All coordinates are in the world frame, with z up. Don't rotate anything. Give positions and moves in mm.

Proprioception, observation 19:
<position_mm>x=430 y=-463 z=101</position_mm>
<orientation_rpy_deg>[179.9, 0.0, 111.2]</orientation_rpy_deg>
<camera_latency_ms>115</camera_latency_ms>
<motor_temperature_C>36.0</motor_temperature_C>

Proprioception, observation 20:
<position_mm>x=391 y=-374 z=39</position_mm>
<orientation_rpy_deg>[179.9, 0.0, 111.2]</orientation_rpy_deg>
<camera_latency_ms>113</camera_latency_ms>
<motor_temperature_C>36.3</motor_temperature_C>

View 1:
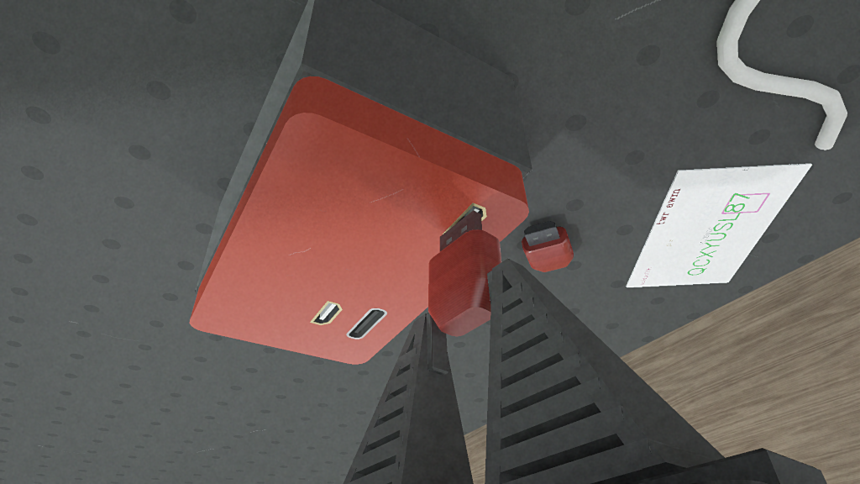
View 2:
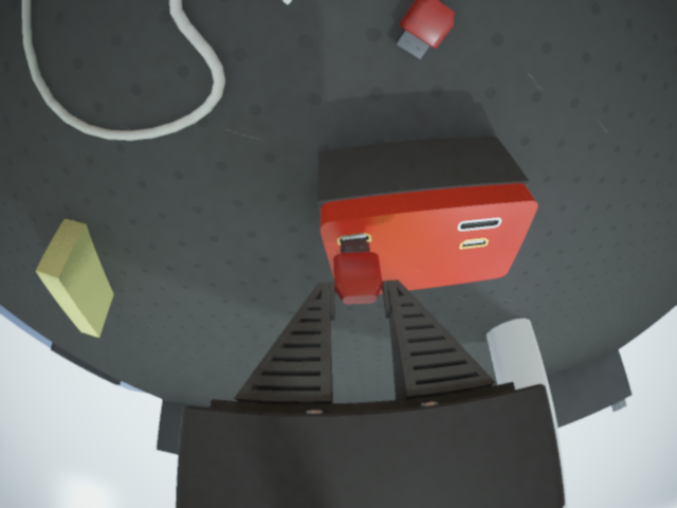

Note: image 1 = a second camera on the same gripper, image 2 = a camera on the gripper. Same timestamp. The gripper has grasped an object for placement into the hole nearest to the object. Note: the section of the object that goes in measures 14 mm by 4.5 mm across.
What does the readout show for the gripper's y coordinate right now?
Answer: -374
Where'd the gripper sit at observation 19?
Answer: x=430 y=-463 z=101
